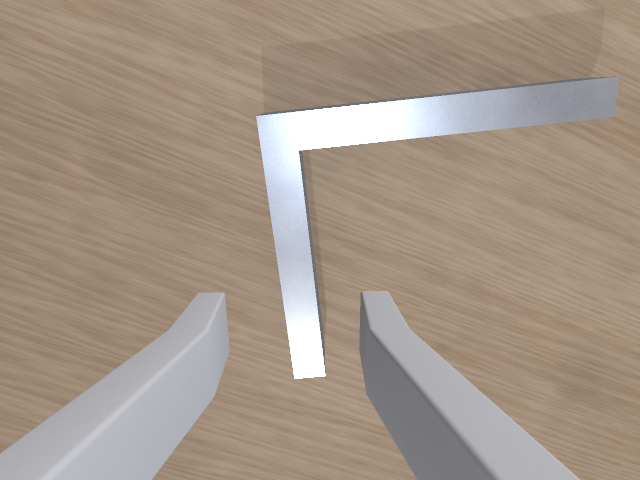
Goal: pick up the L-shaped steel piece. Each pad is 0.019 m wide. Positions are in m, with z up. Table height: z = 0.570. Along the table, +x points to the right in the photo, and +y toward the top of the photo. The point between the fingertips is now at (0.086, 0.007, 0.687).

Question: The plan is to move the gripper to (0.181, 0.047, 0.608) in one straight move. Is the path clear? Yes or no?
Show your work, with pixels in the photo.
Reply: Path of the gripper's tip: (293, 322) to (532, 139)
Height above the table: 0.117 m to 0.038 m
Nothing is in the way.
Answer: Yes
